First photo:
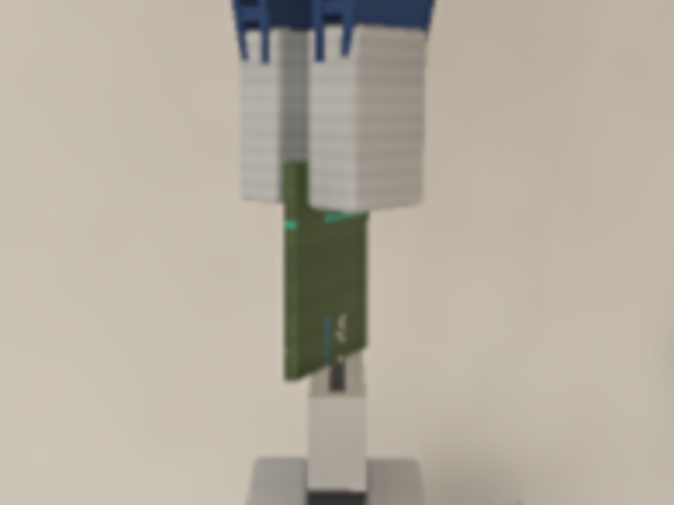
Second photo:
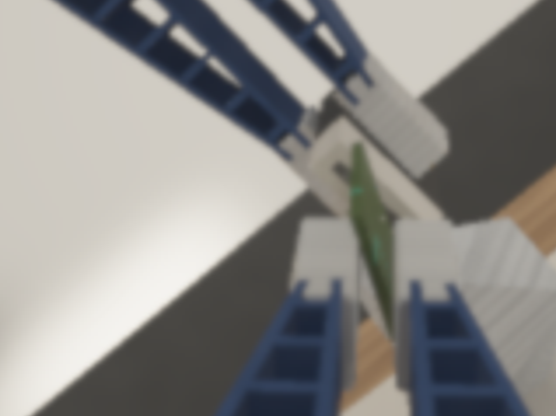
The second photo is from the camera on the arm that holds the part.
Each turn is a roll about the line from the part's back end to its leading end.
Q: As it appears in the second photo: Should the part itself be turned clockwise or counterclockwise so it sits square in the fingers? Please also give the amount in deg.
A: clockwise, 17°

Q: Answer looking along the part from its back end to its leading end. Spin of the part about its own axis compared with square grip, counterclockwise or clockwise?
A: counterclockwise

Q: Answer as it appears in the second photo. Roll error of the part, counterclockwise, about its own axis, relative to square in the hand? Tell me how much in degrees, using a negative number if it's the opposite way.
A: 17

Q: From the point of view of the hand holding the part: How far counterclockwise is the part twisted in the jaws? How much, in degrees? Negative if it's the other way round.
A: 17
